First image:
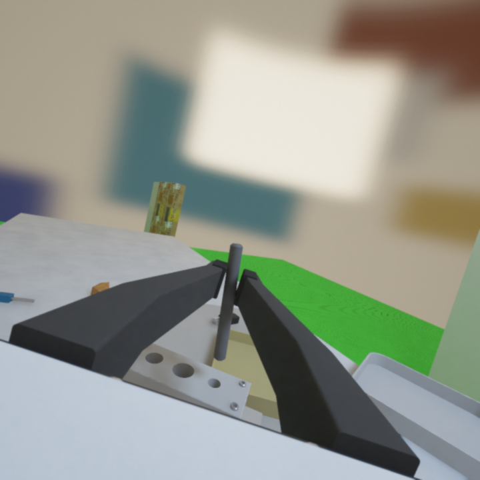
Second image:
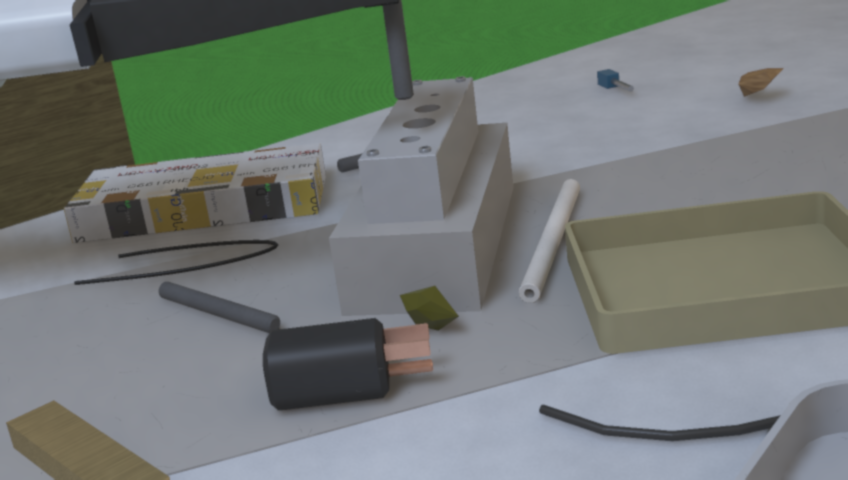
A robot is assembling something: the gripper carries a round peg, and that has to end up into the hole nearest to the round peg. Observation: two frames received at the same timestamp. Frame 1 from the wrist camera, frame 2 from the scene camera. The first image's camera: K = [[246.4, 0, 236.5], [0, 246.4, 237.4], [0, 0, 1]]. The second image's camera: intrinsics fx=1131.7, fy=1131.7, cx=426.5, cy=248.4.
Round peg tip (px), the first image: x=219, y=358
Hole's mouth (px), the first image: x=214, y=383
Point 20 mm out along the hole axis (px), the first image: x=221, y=356
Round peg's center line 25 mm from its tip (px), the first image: x=224, y=323
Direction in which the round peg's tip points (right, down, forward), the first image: [-0.15, 0.98, 0.10]
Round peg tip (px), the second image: x=404, y=98
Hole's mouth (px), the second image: x=410, y=139
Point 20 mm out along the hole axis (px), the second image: x=404, y=95
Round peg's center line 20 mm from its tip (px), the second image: x=398, y=52
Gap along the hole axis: 18.2 mm
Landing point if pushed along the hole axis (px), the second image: x=409, y=138
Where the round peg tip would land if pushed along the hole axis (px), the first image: x=213, y=382
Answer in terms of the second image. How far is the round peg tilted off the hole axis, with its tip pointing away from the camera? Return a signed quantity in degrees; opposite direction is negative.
-5.1
